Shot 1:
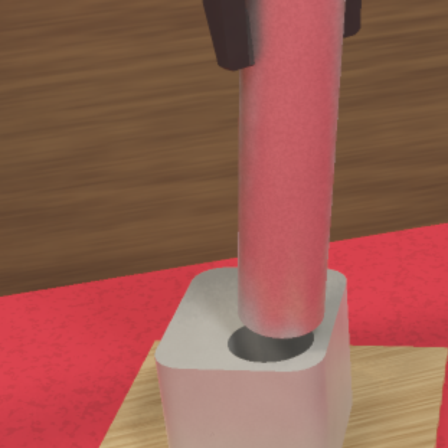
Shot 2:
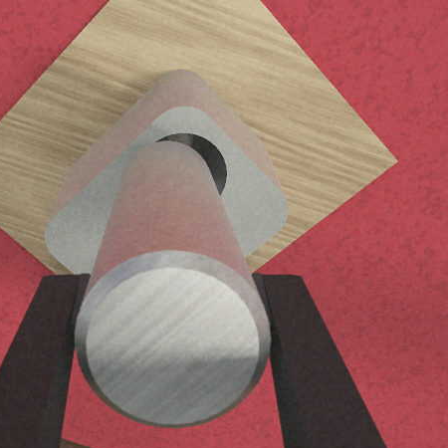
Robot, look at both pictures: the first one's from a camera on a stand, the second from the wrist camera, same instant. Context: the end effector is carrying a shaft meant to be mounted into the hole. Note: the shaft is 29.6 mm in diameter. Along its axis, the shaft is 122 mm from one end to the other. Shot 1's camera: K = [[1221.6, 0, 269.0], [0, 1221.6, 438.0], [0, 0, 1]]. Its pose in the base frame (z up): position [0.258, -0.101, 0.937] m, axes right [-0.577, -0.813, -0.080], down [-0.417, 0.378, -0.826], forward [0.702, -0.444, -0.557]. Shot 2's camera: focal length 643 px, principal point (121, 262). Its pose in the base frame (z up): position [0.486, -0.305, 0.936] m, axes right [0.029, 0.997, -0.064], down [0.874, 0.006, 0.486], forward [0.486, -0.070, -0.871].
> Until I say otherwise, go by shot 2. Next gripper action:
Swing the shaft's rear end 11° away from the camera, pivoting on its tip. Shift the shaft 5 mm right. Then push it straight in.
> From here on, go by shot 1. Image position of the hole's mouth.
(270, 340)
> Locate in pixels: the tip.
(280, 315)
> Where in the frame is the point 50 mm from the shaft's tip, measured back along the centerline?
(285, 188)
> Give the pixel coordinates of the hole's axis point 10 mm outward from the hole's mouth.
(268, 314)
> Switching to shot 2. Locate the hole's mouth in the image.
(182, 176)
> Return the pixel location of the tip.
(166, 185)
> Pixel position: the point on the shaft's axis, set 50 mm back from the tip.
(167, 224)
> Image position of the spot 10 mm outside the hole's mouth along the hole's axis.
(182, 187)
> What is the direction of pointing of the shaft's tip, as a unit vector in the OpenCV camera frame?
[0.06, -0.31, 0.95]
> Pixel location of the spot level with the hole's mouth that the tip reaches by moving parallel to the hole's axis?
(166, 177)
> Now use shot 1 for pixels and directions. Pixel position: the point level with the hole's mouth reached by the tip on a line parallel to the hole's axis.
(282, 334)
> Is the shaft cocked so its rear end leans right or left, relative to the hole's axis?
Right
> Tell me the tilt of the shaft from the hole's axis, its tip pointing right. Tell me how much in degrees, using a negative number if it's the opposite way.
-5
